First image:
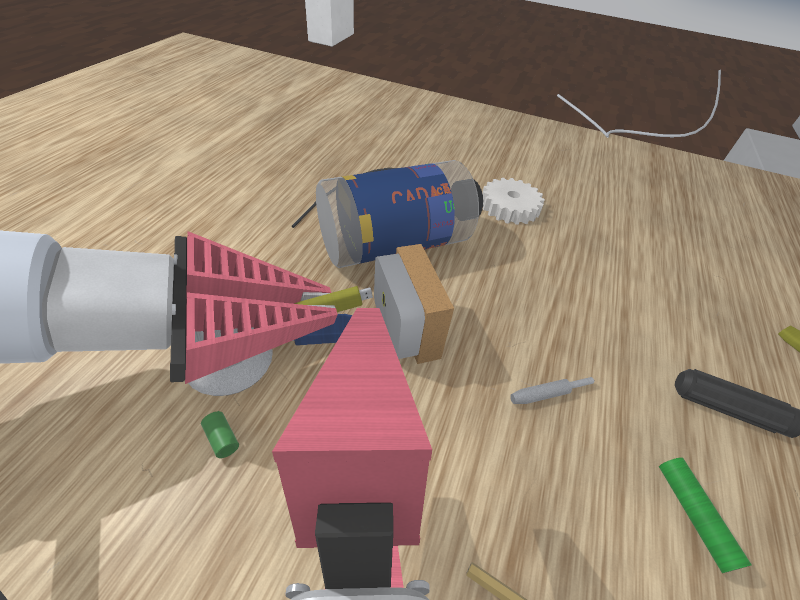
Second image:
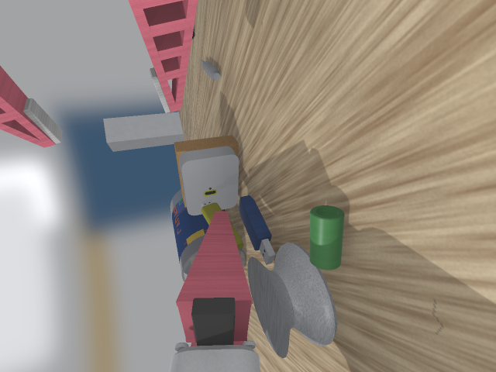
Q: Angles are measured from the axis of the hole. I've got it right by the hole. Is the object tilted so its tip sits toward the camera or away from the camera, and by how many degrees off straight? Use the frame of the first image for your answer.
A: Tip toward the camera, 8°

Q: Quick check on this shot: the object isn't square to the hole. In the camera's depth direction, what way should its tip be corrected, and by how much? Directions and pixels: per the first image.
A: Away from the camera, 8°

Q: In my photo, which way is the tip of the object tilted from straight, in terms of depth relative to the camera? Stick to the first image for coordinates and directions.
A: Toward the camera

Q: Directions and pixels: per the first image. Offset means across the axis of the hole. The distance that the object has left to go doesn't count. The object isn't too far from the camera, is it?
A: No, it isn't.

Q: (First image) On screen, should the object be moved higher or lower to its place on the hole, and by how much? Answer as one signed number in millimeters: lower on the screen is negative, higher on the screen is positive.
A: -5.4 mm

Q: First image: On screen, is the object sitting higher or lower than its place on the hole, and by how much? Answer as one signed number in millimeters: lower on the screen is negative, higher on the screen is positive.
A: +5.4 mm

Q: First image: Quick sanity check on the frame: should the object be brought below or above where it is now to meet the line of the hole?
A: Below

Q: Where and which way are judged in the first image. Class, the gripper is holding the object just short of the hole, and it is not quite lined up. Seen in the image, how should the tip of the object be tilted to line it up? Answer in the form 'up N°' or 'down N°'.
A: down 6°

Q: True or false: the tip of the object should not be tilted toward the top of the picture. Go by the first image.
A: True

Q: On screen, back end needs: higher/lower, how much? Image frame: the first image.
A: Higher, 6°
